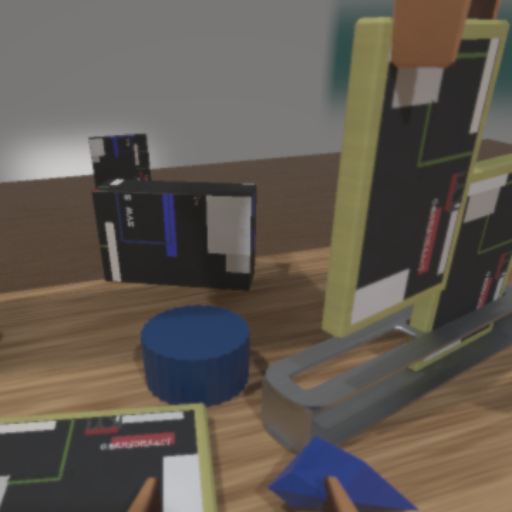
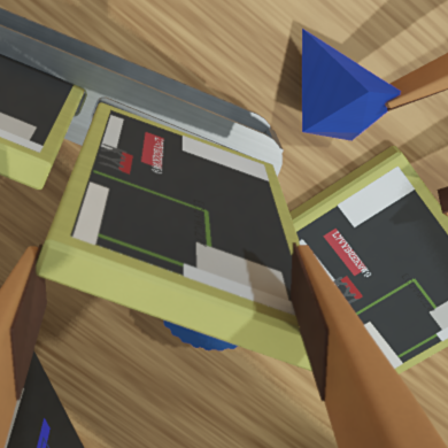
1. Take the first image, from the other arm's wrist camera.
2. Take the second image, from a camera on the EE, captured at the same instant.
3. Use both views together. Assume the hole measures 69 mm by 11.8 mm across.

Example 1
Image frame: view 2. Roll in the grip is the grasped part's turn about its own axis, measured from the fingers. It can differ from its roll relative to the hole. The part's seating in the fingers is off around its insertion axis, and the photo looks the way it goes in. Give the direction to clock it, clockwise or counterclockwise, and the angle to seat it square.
counterclockwise, 21°
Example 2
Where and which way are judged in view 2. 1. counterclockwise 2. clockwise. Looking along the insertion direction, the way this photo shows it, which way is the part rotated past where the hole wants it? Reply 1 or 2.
1
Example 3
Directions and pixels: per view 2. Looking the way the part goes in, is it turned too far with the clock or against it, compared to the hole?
Against it
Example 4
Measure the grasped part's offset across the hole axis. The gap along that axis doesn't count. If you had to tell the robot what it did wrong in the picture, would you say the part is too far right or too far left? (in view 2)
I'd say it's too far right.
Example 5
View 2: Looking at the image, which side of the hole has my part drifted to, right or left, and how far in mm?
Right, 3.1 mm
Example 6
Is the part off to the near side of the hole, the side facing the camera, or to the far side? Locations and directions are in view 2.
near
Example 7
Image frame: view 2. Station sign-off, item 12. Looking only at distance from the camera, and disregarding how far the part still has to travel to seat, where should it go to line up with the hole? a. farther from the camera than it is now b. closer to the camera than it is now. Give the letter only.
a
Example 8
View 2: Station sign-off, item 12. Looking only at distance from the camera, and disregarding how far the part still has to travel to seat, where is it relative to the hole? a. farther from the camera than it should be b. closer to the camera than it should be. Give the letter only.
b
